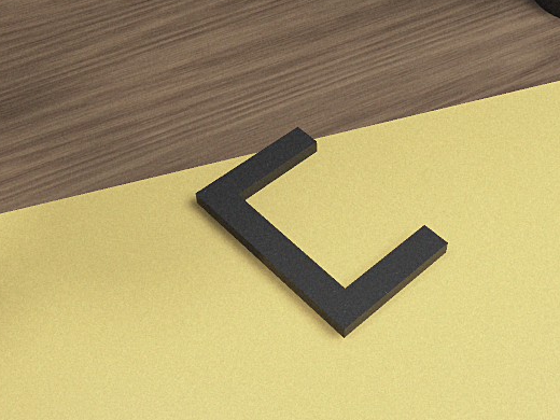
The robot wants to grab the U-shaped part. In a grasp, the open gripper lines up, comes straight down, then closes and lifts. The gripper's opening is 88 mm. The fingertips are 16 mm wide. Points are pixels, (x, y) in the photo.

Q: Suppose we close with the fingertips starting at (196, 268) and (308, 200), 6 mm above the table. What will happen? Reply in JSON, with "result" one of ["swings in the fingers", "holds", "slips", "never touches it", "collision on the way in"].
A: {"result": "holds"}
